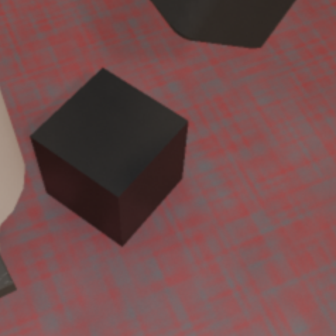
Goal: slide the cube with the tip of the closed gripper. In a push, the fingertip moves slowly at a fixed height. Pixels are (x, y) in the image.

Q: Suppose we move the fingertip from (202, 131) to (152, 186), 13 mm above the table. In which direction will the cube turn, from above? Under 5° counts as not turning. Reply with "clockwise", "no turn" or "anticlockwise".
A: clockwise
